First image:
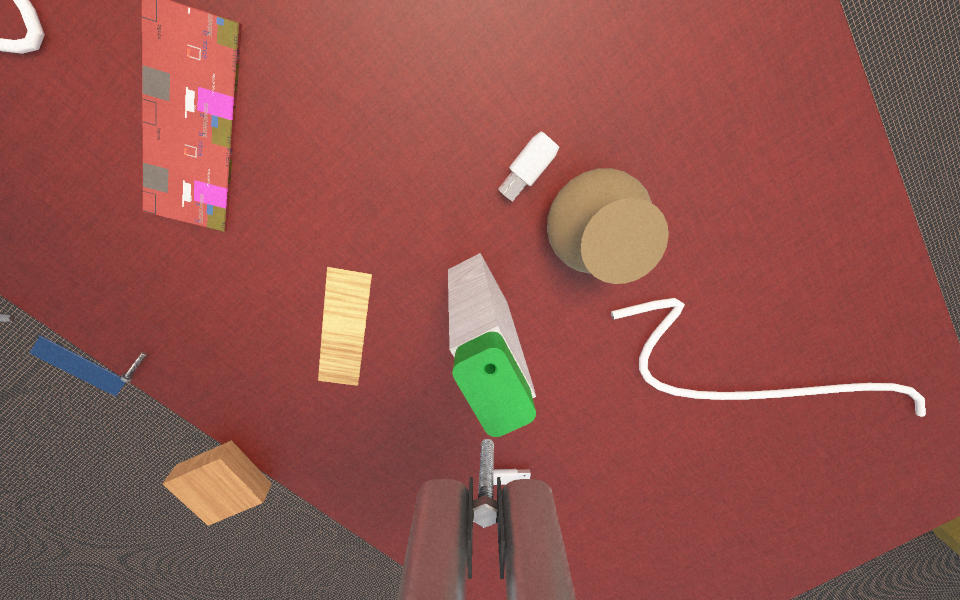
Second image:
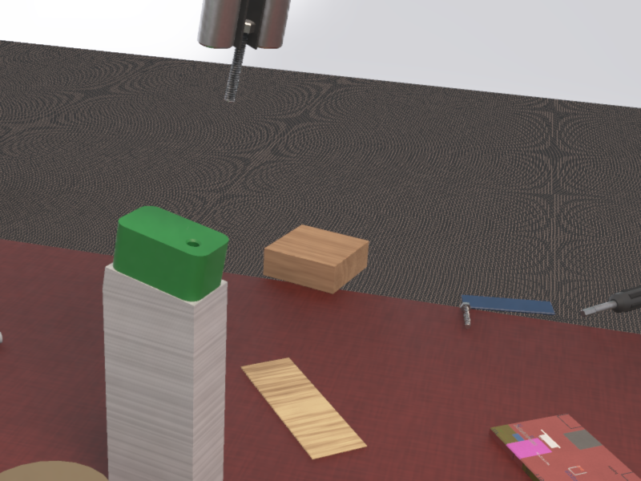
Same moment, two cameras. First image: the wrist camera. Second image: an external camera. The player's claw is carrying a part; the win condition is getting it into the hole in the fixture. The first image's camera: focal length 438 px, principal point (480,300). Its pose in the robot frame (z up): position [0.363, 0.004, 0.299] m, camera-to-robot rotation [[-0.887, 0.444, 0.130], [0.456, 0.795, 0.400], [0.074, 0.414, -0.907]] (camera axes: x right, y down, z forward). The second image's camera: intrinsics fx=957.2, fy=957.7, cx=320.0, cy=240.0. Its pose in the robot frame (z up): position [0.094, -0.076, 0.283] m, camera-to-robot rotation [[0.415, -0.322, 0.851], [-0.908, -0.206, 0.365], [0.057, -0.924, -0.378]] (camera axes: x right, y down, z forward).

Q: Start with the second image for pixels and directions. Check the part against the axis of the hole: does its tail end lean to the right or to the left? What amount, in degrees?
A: right, 2.1°
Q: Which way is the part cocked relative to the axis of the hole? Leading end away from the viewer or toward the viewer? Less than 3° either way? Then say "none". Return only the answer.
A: none
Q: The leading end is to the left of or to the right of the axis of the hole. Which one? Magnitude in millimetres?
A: right, 4 mm
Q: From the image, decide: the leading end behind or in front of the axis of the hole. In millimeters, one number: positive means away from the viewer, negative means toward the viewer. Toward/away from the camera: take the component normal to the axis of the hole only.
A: -2
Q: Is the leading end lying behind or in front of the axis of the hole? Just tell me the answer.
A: in front
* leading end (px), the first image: (487,443)
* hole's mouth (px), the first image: (490,369)
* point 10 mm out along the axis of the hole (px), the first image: (490,380)
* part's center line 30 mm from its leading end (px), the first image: (485,516)
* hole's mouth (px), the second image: (193,242)
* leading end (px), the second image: (229,100)
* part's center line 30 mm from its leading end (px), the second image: (245,21)
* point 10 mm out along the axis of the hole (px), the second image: (197,220)
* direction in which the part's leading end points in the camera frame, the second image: [-0.24, 0.88, 0.42]
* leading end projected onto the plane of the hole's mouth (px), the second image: (204,247)
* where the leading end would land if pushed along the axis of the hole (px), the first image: (485,360)
